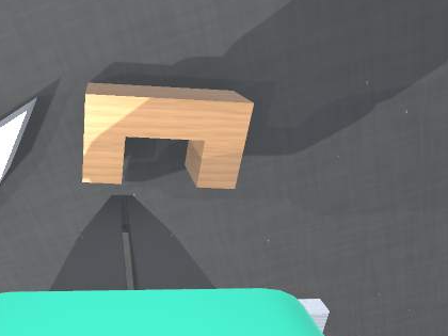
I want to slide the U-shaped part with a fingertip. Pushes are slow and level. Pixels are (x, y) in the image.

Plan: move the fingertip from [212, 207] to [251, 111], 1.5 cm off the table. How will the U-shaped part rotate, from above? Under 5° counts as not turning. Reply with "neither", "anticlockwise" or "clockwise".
anticlockwise
